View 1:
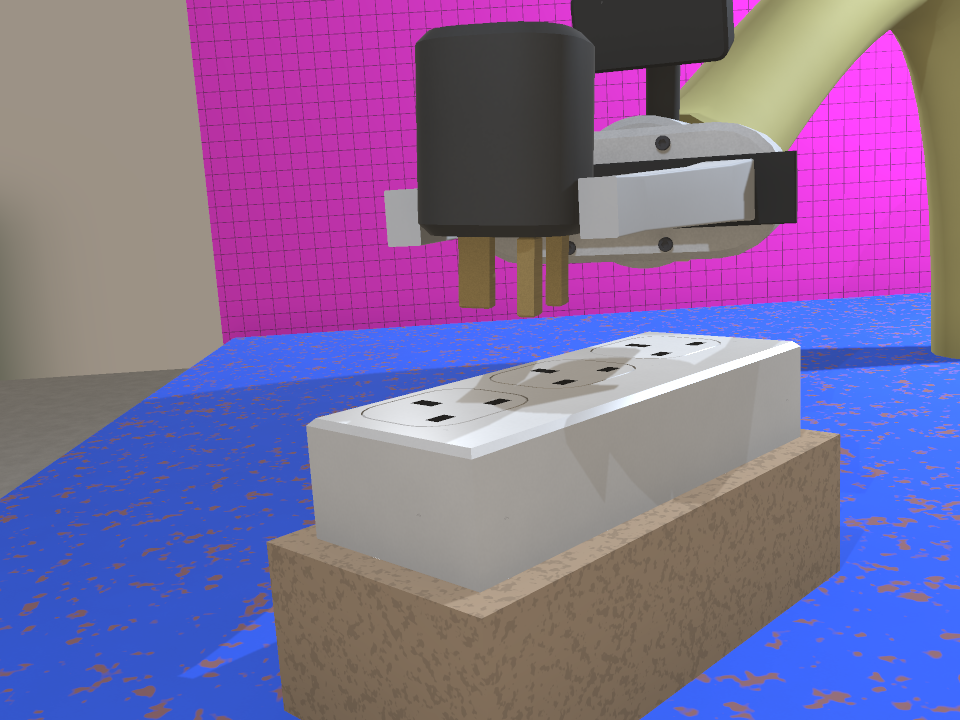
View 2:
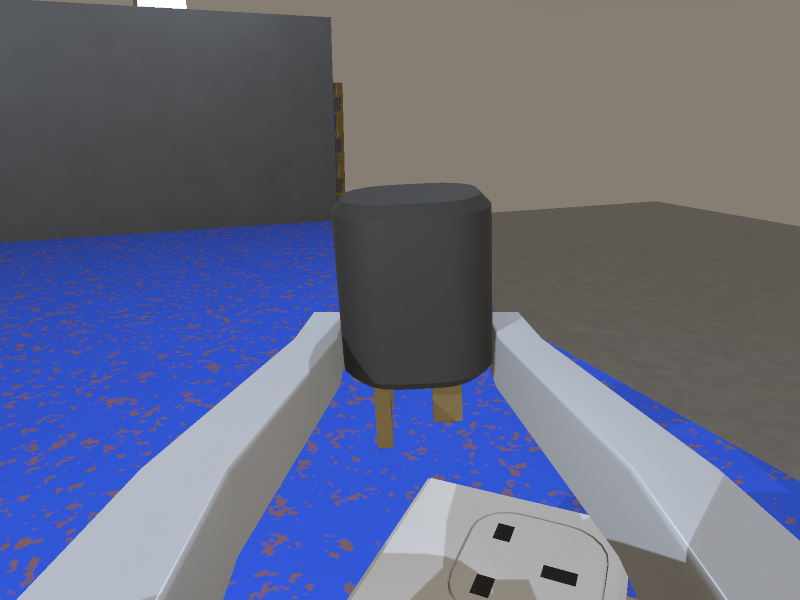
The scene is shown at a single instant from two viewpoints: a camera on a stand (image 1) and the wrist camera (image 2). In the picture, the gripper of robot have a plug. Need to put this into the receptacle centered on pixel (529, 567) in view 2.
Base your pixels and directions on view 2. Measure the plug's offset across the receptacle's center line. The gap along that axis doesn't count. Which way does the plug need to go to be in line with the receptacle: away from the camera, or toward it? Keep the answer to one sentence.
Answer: It needs to go toward the camera.
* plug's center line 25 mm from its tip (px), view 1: (506, 203)
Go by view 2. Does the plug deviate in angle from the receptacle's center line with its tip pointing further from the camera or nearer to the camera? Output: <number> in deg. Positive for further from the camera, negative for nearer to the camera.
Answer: 2
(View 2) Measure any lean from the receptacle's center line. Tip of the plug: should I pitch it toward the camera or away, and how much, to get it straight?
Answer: Toward, 2°
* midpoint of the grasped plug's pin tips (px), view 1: (506, 308)
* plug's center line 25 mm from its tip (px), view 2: (416, 337)
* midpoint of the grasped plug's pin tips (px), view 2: (420, 420)
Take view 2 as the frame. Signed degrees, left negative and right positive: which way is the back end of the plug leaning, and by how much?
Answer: -3°
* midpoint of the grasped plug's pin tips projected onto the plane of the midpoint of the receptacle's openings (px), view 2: (419, 512)
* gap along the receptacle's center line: 30.0 mm
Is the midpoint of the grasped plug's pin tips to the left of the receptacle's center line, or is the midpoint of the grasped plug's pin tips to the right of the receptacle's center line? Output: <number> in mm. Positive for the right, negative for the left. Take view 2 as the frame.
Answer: -30.5
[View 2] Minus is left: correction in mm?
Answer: 30.5 mm
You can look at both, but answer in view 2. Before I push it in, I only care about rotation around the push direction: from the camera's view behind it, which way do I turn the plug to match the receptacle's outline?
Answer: Clockwise
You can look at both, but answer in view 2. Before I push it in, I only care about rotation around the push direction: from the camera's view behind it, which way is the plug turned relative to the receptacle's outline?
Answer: Counterclockwise
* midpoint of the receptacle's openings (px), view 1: (445, 406)
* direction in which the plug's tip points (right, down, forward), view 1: [0.01, 0.98, 0.17]
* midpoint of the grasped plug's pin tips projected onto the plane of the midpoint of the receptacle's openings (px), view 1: (513, 429)
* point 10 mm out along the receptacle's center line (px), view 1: (442, 370)
